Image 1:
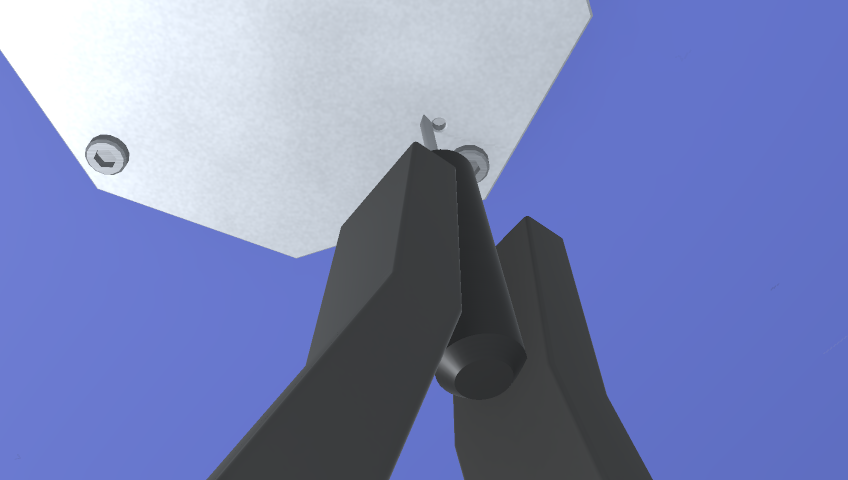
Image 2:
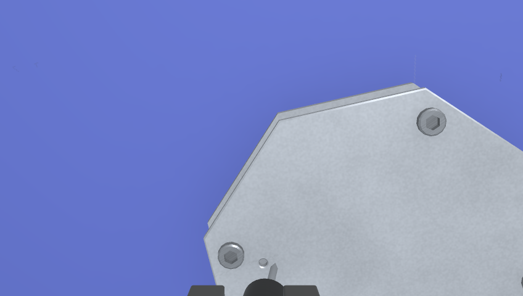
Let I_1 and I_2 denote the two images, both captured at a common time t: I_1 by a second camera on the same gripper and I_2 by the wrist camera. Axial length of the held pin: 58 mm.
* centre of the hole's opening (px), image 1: (439, 125)
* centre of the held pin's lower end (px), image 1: (423, 115)
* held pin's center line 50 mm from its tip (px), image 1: (472, 329)
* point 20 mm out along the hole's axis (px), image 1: (440, 189)
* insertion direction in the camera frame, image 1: [0.00, -0.58, 0.81]
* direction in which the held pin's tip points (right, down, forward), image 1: [-0.12, -0.62, 0.77]
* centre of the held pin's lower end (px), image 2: (275, 263)
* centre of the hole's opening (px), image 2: (263, 263)
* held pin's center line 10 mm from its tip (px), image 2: (270, 281)
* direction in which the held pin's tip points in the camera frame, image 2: [0.13, -0.24, 0.96]
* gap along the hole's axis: 0.2 mm
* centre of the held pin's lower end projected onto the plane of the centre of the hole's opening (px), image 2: (275, 263)
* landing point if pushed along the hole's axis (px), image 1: (423, 114)

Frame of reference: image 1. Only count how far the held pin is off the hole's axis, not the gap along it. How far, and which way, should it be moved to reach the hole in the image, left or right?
2.5 mm right

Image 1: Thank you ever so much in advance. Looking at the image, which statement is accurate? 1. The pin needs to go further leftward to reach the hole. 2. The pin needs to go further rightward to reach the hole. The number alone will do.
2

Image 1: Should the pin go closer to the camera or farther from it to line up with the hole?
Farther

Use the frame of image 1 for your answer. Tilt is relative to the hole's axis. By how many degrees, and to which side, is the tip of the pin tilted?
7° to the left

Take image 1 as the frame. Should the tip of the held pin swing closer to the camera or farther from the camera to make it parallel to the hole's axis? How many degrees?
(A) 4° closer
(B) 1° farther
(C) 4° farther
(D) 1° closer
C

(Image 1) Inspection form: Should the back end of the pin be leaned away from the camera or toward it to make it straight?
The back end should be leaned 4° toward the camera.
